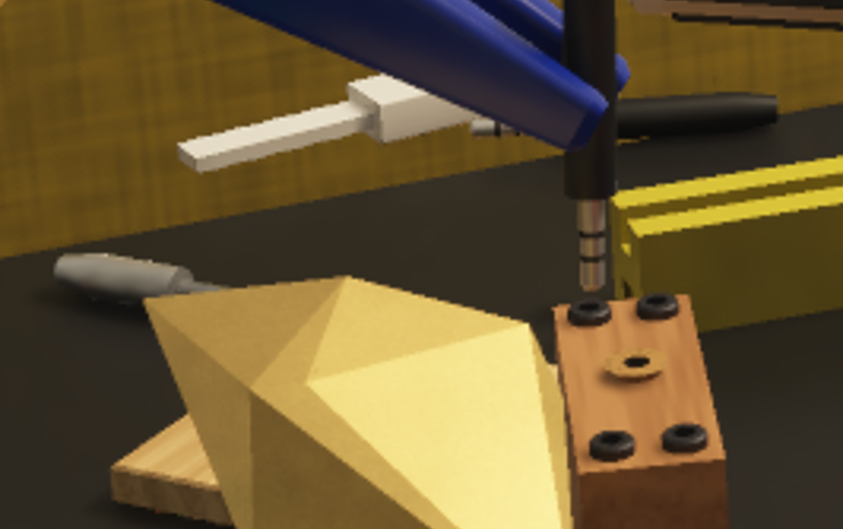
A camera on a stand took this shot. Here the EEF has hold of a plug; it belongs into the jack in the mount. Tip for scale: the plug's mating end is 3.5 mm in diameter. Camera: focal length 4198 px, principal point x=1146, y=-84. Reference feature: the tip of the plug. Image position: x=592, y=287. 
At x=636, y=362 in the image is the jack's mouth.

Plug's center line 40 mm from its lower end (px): x=589, y=16
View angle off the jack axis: 64.8°
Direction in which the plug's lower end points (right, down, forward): [-0.02, 0.97, 0.23]
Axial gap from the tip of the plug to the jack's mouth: 11.5 mm
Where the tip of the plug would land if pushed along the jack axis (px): x=596, y=360
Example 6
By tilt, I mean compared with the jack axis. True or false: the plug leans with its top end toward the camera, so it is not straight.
False
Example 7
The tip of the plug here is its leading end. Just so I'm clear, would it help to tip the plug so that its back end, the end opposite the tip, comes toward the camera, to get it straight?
Yes
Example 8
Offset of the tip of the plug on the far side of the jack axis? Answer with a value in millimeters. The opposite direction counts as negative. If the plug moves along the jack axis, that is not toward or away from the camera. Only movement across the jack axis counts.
+1.5
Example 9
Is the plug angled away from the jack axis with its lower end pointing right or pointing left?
Left
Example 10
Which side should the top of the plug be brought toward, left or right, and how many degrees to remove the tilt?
Left, 2.8°
